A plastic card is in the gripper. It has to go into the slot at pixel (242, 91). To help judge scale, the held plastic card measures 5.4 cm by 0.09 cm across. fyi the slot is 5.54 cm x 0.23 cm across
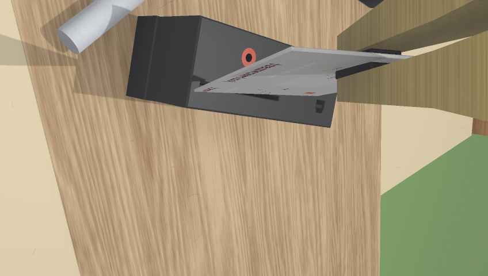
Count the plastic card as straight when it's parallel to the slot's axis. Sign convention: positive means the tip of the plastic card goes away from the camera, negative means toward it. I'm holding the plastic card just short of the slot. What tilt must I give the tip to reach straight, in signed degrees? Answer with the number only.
-24
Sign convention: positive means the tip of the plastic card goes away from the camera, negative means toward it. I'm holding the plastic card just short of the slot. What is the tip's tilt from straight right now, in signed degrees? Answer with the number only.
24
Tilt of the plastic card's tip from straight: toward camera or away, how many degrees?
Away, 24°
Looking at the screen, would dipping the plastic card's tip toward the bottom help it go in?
No
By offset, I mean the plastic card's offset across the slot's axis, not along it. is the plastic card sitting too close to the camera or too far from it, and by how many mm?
too close to the camera, 25.5 mm
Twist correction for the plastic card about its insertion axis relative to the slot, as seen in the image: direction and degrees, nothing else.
clockwise 6°
